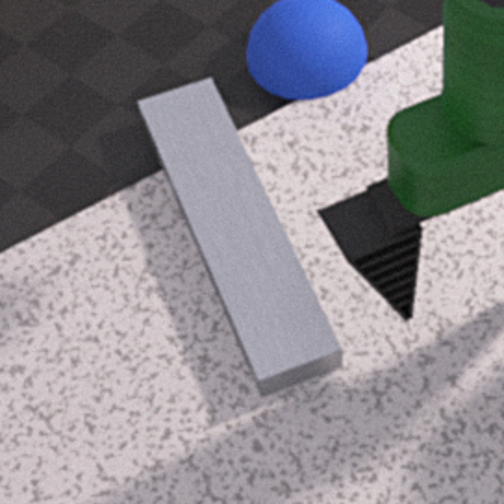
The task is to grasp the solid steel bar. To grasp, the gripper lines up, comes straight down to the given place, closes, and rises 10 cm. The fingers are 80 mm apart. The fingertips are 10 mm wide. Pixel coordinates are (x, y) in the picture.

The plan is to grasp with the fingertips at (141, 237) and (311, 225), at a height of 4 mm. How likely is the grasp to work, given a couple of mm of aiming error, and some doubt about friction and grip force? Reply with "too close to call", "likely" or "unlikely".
too close to call
